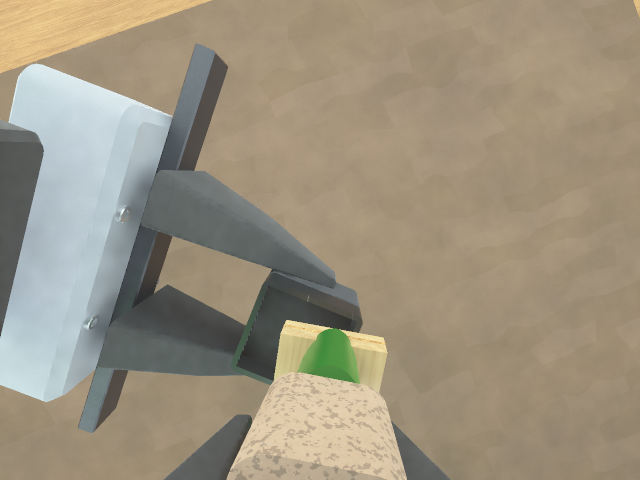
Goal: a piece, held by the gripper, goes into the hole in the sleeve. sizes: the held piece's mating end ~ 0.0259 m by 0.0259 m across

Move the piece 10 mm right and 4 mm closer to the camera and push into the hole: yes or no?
No. That move goes the wrong way. Swing the piece's tail end 3 degrees right, pivoting on its tip. Roll it 14 degrees clockwise, as seen from its tail end. Move the piece 10 mm left and 4 mm closer to the camera. Then push it straight in.

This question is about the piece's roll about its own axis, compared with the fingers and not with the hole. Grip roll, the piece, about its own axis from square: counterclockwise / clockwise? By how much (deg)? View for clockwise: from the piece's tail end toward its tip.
clockwise, 7 degrees

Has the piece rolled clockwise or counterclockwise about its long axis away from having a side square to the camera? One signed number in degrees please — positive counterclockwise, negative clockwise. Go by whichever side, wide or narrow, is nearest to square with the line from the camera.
-4
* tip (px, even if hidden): [327, 370]
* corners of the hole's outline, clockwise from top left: [268, 285], [357, 321], [320, 399], [236, 366]
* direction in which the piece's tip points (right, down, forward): [0.08, -0.17, 0.98]

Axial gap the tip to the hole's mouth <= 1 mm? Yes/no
no
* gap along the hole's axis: 6 mm
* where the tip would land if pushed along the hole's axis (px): [327, 359]
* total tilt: 3 degrees
